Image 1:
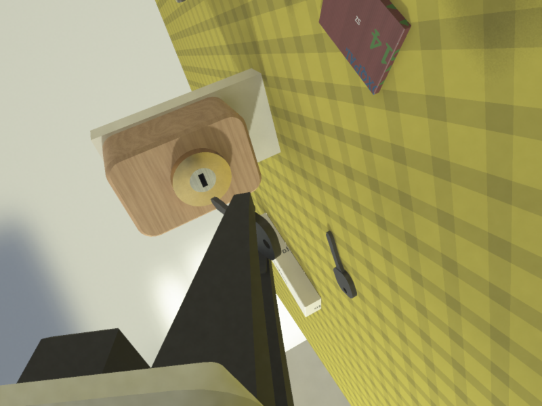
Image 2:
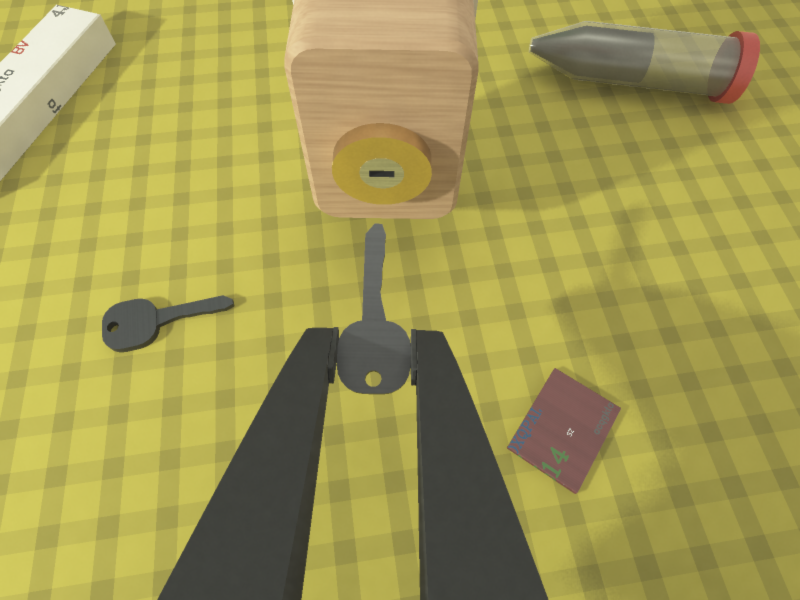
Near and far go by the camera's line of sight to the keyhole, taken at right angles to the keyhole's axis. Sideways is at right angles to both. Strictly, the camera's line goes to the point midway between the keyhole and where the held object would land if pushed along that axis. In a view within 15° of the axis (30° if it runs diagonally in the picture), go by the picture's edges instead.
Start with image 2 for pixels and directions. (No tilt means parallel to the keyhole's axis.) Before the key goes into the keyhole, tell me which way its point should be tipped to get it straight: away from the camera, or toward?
Away
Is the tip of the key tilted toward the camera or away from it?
toward
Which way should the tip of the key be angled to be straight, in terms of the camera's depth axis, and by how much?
Away from the camera, 14°
